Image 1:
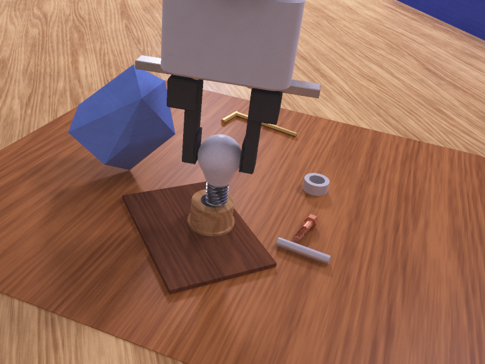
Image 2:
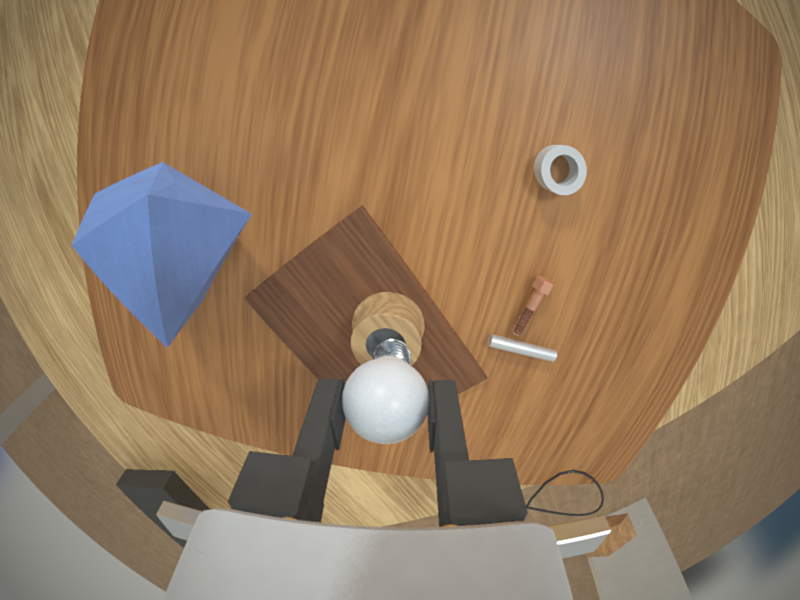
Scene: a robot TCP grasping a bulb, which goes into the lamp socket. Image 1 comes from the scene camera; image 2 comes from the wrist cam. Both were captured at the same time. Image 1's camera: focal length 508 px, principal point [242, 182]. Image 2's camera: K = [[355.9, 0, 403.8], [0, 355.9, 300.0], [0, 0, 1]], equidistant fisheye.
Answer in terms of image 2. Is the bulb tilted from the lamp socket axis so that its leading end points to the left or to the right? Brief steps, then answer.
Leading end at [392, 354]
50 mm back along its center line: [382, 423]
If it were straight, that would be at [386, 433]
The difference has a component of 4.9 px to the left
At about 2.95 px/mm, that's 4.9 / 2.95 = 1.7 mm
Its tail end leans asin(1.7 / 50) = 2° that way, so its leading end points to the right
Answer: Right

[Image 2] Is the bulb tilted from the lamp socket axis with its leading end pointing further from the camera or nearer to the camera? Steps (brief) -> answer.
Leading end at [392, 354]
50 mm back along its center line: [382, 423]
If it were straight, that would be at [386, 433]
The difference has a component of 8.8 px nearer to the camera
At about 2.03 px/mm, that's 8.8 / 2.03 = 4.3 mm
Its tail end leans asin(4.3 / 50) = 5° that way, so its leading end points further from the camera
Answer: Further

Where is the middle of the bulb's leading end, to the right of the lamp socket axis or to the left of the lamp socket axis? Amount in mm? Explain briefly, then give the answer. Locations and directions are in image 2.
Leading end at [392, 354], lamp socket at [385, 345]
Gap along the axis ≈ 1.8 mm
Pushed straight in, it lands at [392, 352]
Its miss has a component of 7.7 px to the right
Scale that way ≈ 2.17 px/mm
Offset = 7.7 / 2.17 = 3.5 mm
Answer: Right, 3.5 mm

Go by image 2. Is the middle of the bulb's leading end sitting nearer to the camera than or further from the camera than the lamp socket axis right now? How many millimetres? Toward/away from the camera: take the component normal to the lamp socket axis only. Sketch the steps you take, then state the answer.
Image 2: leading end at [392, 354], lamp socket at [385, 345]
Image 1: leading end at [216, 201], lamp socket at [212, 200]
Let g be the gap along the axis, d the offset away from image 2's camera, and s the offset to the right in image 2
s ≈ 3.5 mm
In image 2 it looks 3.6 mm out along the axis: 0.53 g + 0.85 d - 0.02 s = 3.6
In image 1 it looks -0.7 mm out along the axis: 0.83 g - 0.54 d - 0.14 s = -0.7
Solving: g = 1.8 mm, d = 3.2 mm
Answer: Further, 3.2 mm
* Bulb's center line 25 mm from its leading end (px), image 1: [218, 171]
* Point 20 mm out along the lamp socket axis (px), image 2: [382, 371]
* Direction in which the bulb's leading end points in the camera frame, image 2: [0.04, -0.33, 0.94]
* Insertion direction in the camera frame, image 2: [0.02, -0.42, 0.91]
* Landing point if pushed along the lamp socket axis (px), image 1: [216, 203]

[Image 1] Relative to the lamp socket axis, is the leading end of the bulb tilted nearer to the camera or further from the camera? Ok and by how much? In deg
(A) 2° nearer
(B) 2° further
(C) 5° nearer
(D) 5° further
C

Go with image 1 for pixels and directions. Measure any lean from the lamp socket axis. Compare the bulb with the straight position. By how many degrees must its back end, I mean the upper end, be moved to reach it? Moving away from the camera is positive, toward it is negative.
-5°
